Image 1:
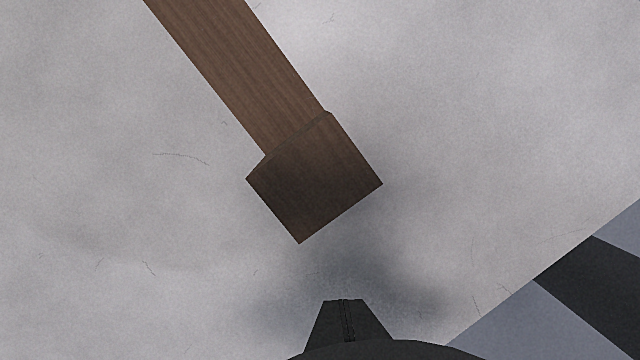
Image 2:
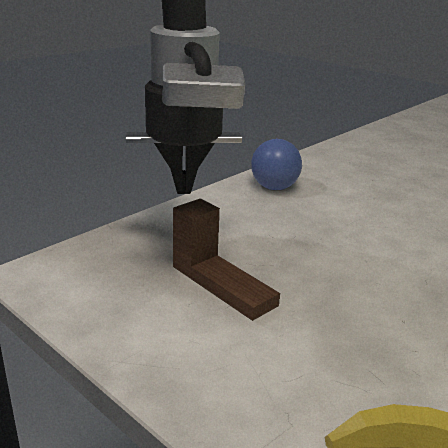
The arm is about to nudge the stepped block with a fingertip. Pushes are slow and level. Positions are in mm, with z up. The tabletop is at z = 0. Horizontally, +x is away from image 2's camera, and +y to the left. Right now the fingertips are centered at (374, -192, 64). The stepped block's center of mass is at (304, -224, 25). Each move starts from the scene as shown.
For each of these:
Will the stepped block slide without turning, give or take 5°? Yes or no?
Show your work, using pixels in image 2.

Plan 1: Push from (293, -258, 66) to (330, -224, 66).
Center of mass: (210, 256)
Path: (245, 227) to (211, 209)
Looking along the push, its line passes 17 mm right of the center of mass.
Pushing on the right turns it counterclockwise.
Answer: No

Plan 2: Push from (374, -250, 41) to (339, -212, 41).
Center of mass: (210, 256)
Path: (234, 213) to (199, 226)
Looking along the push, its line passes 34 mm right of the center of mass.
Pushing on the right turns it counterclockwise.
Answer: No
